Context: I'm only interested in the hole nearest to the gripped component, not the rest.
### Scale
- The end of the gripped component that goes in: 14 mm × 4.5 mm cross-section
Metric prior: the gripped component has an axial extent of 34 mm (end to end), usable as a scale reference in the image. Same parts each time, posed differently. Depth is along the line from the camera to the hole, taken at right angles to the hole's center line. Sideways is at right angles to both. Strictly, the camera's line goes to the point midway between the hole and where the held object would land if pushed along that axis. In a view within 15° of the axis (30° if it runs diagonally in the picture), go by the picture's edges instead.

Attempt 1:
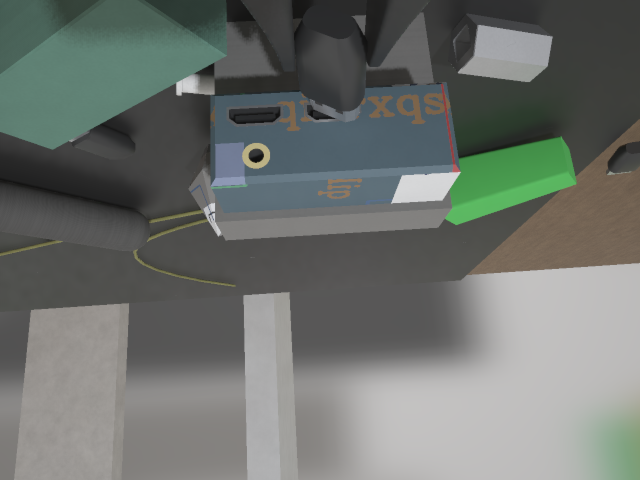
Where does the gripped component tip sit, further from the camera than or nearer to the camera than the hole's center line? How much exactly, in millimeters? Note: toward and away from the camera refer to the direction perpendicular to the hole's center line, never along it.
0.0 mm
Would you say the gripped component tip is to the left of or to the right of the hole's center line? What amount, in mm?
0.0 mm
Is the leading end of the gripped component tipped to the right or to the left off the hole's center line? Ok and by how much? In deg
Right, 3°
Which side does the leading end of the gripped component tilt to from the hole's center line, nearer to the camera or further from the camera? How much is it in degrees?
Nearer, 3°
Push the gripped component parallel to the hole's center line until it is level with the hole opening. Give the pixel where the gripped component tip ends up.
x=332, y=111

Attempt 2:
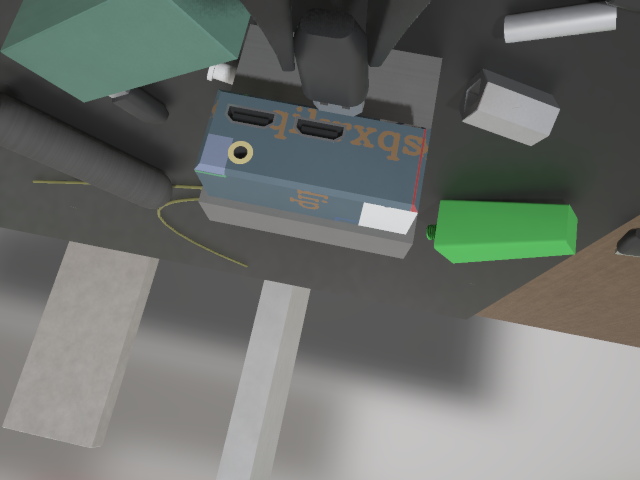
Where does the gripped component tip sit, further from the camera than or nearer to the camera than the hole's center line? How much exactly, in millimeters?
Nearer, 0.4 mm
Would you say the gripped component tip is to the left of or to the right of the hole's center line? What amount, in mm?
Right, 5.1 mm
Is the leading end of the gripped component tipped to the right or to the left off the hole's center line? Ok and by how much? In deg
Right, 6°
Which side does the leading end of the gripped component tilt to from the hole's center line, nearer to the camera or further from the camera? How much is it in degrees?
Nearer, 1°
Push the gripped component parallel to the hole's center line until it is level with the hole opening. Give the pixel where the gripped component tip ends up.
x=336, y=131

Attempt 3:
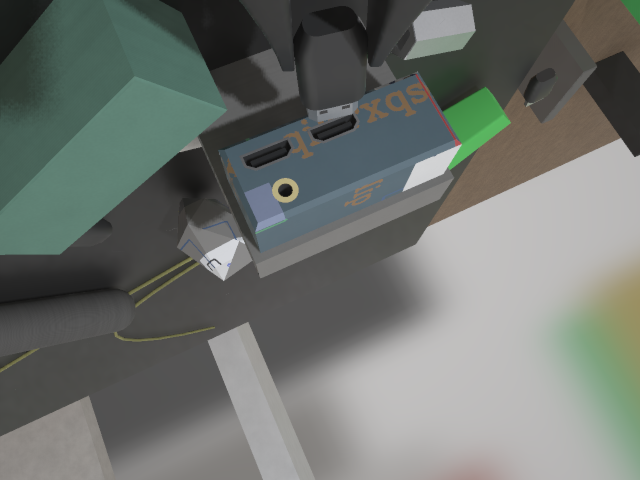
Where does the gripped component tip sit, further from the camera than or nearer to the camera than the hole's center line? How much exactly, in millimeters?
Nearer, 1.9 mm
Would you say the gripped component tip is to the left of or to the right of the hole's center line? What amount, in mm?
Left, 1.1 mm
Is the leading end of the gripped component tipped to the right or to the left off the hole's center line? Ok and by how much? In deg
Right, 5°
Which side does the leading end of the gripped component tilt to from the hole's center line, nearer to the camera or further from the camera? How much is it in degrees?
Nearer, 3°
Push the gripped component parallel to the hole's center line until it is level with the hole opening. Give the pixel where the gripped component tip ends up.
x=330, y=133

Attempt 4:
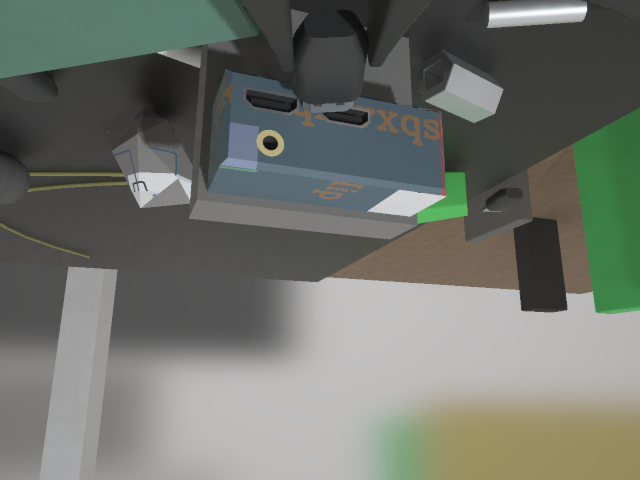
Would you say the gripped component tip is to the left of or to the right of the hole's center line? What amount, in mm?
Left, 5.5 mm
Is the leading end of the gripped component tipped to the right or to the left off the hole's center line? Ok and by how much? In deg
Right, 17°
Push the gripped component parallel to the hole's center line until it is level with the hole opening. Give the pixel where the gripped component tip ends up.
x=324, y=109
